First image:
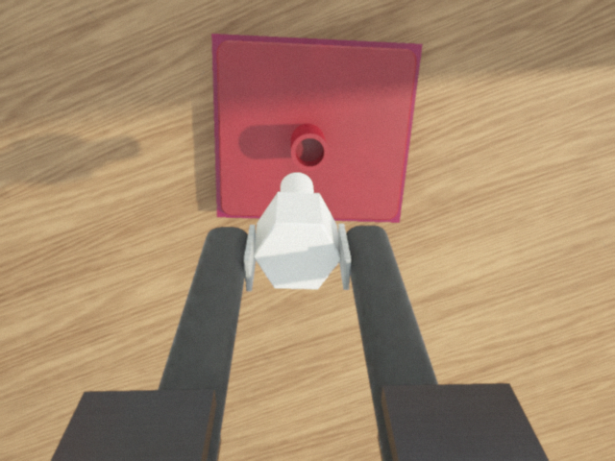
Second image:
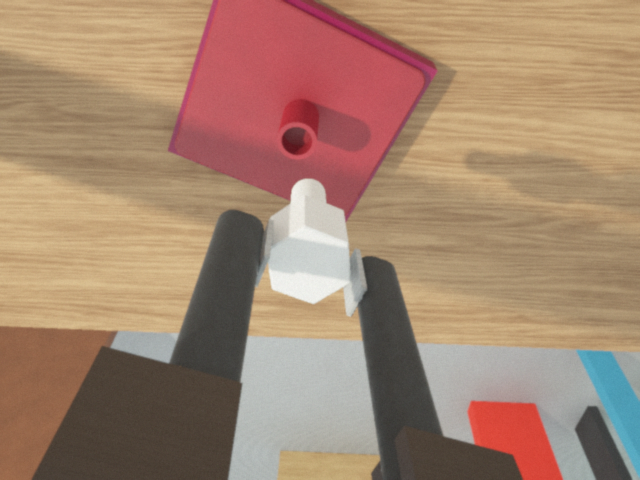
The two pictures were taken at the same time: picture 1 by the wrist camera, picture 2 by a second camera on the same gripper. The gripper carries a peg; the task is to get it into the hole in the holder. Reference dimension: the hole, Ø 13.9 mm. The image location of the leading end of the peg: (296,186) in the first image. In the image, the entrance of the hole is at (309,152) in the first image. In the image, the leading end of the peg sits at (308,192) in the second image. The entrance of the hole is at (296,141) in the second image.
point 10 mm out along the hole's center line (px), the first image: (310,157)
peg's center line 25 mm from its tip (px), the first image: (297,216)
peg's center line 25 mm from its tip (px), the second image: (308,224)
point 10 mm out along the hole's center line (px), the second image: (295,151)
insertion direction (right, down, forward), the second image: [0.04, -0.59, 0.80]
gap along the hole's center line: 44.8 mm
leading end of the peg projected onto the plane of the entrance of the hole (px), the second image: (313,141)
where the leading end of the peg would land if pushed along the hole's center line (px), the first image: (295,158)
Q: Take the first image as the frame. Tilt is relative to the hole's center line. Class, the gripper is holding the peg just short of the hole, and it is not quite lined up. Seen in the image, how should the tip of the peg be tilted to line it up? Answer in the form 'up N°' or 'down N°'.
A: down 7°
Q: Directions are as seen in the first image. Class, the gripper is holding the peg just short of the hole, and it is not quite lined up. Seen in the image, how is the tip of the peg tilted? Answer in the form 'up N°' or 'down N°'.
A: up 7°
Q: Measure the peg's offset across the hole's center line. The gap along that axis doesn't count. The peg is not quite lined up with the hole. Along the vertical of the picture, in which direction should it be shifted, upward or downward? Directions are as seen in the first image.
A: Upward
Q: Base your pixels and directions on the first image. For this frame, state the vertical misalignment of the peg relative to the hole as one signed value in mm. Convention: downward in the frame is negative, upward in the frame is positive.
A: -3.0 mm
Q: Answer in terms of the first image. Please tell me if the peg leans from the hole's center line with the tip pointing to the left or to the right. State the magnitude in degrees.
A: 1° right
